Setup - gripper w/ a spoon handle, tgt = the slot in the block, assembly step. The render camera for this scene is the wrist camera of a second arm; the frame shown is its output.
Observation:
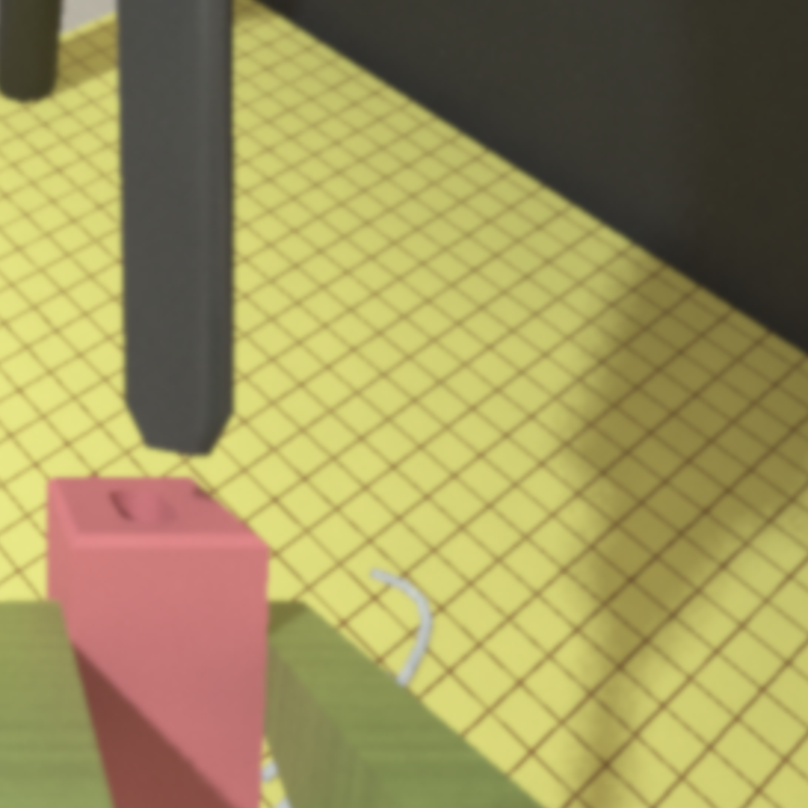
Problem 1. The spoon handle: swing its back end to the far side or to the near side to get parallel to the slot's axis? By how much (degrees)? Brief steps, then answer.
Leading end at [177, 451]
30 mm back along its center line: [173, 107]
If it were straight, that would be at [185, 108]
The difference has a component of 1.7 px to the near side
At about 2.17 px/mm, that's 1.7 / 2.17 = 0.8 mm
Its back end leans asin(0.8 / 30) = 2° that way, so its leading end points to the far side
=> 2° to the far side
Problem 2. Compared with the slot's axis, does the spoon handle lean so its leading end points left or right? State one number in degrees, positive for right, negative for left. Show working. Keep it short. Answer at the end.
Leading end at [177, 451]
30 mm back along its center line: [173, 107]
If it were straight, that would be at [185, 108]
The difference has a component of 12.2 px left
At about 11.89 px/mm, that's 12.2 / 11.89 = 1.0 mm
Its back end leans asin(1.0 / 30) = 2° that way, so its leading end points right
=> +2
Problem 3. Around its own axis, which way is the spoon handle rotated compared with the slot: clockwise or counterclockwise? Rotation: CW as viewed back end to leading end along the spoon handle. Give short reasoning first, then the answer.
Across its leading end, its midline runs from [148, 445] to [208, 456]
Matched to the slot, that would run from [169, 443] to [186, 459]
So it's rolled about 34° counterclockwise
=> counterclockwise
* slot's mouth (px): [141, 505]
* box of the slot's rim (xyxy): [107, 490, 179, 522]
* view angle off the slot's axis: 77°
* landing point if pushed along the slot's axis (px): [175, 517]
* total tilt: 2°
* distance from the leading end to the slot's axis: 5.3 mm
